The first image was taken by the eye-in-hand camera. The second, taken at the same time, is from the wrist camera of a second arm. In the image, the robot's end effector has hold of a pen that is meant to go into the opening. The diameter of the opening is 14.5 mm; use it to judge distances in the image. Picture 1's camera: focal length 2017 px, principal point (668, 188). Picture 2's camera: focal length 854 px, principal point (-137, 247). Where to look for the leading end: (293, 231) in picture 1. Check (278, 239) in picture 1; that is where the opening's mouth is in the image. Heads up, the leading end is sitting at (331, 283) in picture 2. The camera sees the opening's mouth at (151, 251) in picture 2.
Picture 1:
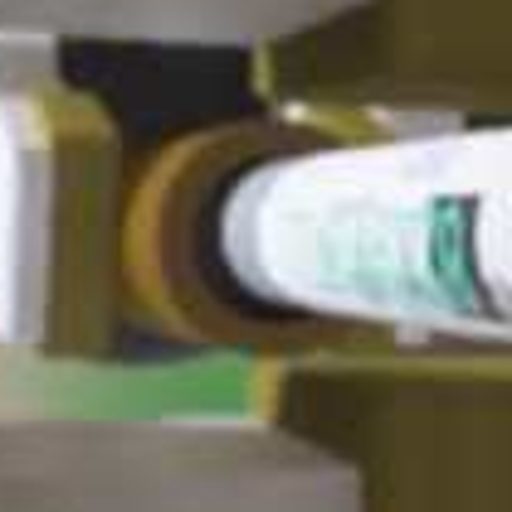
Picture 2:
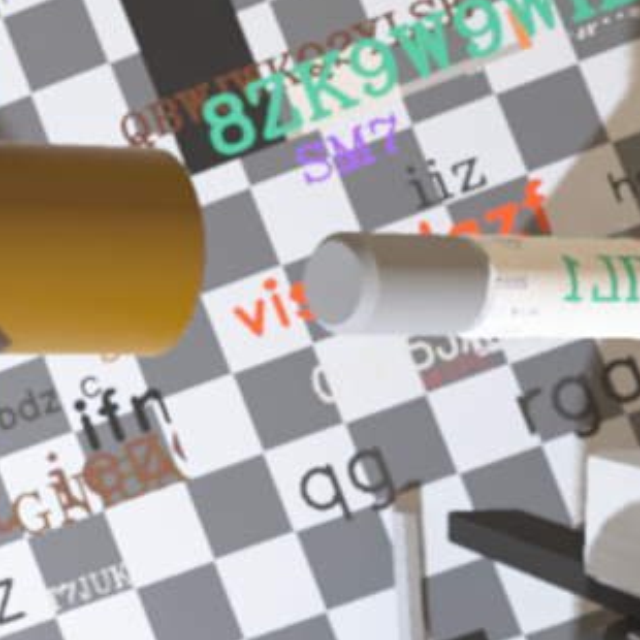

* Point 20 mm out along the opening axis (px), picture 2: (333, 255)
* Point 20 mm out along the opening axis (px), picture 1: (332, 239)
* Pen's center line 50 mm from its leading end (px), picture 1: (494, 235)
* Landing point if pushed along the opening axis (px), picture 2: (153, 280)
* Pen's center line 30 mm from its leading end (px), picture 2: (582, 287)
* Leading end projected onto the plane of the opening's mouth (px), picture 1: (244, 232)
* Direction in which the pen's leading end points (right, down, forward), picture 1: [-0.38, 0.02, 0.92]

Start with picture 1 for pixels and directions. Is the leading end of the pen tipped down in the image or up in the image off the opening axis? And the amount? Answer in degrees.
0 degrees
